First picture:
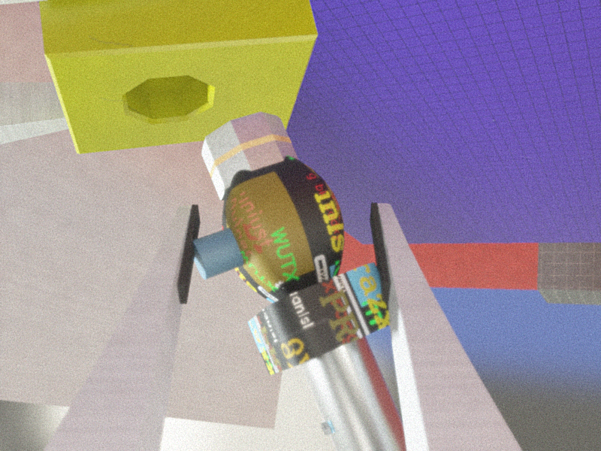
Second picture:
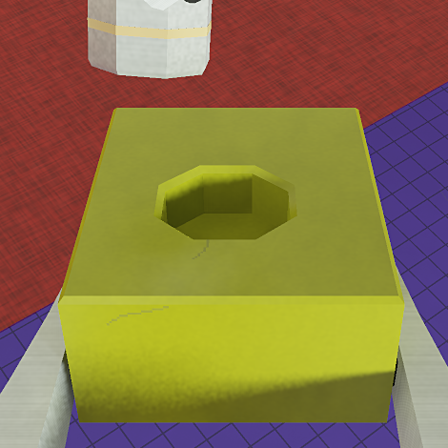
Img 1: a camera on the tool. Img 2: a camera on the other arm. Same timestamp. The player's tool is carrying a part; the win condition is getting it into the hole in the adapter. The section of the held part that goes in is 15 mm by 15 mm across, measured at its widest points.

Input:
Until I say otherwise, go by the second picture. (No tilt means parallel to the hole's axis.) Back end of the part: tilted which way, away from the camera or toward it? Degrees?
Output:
Away from the camera, 12°
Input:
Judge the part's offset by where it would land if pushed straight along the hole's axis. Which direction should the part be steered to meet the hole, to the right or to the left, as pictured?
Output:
It should be steered to the right.
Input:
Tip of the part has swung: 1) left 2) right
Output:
1
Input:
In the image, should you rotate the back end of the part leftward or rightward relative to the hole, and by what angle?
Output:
Leftward, 5°
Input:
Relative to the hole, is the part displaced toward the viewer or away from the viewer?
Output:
Away from the viewer
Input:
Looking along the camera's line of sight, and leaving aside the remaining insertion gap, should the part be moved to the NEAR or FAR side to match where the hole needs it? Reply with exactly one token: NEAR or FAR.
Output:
NEAR
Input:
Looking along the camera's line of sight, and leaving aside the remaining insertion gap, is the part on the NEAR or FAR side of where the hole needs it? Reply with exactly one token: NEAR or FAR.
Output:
FAR
